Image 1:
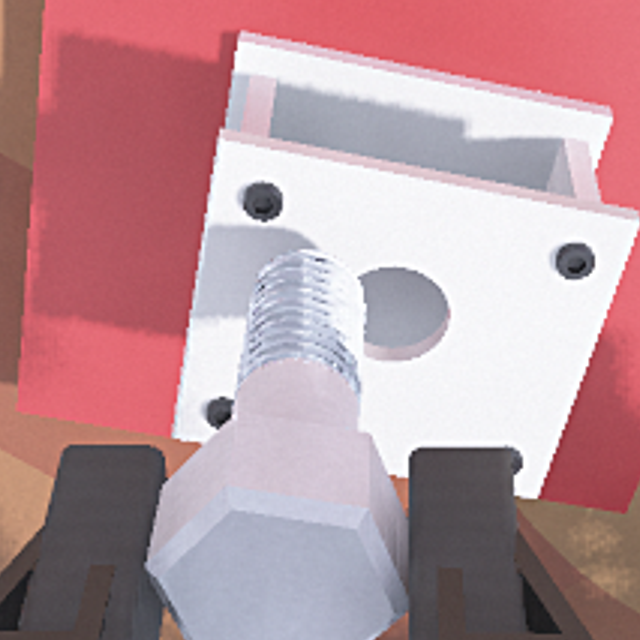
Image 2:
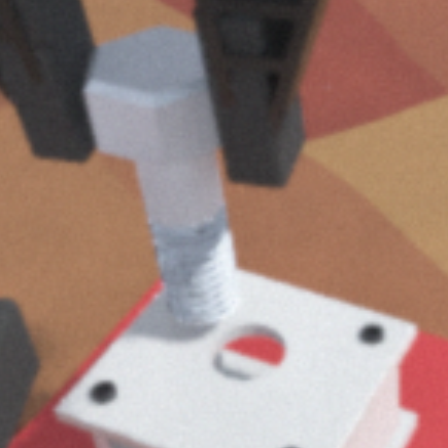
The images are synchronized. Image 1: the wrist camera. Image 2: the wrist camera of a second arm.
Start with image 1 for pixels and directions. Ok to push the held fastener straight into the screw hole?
Not yet. Tilt the held fastener's tail end 2° to the far side, pivoting on its tip. Move the held fastener 9.1 mm right and 4.9 mm to the far side. Then push it straight in.
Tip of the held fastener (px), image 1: (308, 297)
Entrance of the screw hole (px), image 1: (392, 315)
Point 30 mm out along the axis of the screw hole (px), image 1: (393, 497)
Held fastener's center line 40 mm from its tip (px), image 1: (282, 550)
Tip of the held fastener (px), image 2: (204, 301)
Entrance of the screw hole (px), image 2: (248, 351)
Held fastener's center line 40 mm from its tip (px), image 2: (163, 93)
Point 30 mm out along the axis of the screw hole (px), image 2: (223, 212)
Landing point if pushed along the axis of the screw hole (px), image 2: (208, 320)
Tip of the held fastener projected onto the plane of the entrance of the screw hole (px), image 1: (310, 273)
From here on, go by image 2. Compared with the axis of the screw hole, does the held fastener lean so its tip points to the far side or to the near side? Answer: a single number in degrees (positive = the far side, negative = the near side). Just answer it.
-2
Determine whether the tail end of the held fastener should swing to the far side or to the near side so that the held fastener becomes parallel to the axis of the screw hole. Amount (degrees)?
Near side, 2°
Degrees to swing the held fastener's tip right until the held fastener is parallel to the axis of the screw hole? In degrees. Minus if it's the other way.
1
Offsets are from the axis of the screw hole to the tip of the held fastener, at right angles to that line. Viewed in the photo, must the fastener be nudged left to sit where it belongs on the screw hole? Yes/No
No
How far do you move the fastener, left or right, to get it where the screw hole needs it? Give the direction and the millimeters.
5.4 mm right
